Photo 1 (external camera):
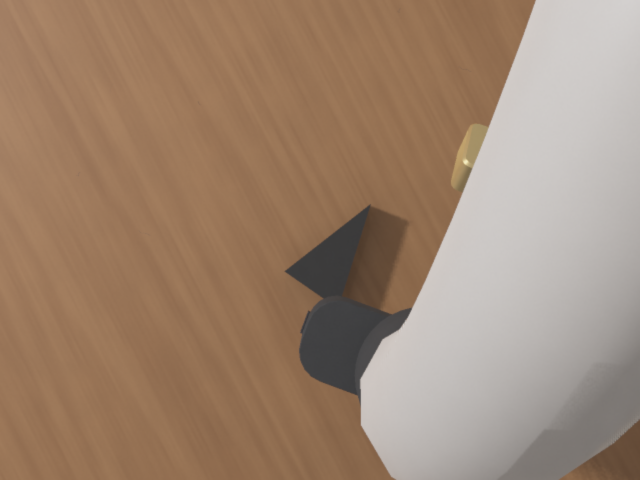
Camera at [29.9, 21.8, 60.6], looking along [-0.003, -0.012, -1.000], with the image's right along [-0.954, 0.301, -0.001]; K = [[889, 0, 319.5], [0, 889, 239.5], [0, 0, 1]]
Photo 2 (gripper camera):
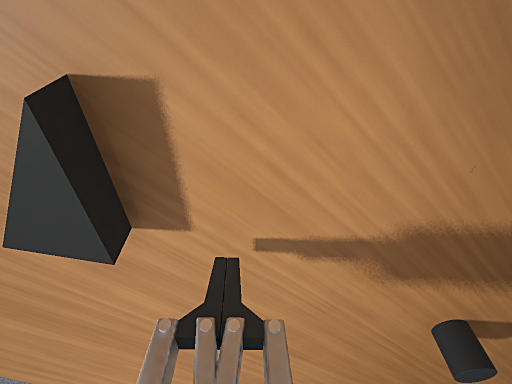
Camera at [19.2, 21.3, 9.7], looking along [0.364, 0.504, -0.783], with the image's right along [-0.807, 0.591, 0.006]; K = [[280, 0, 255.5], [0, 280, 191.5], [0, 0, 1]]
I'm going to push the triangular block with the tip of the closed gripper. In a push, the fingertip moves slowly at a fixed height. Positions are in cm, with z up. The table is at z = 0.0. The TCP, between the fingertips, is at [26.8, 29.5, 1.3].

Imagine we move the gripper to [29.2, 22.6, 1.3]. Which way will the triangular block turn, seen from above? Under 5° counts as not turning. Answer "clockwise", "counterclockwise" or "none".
none

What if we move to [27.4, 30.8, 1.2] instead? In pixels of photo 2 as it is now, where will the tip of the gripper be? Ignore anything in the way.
[235, 278]

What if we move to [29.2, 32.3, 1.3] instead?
[226, 305]

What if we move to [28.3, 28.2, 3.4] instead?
[176, 303]
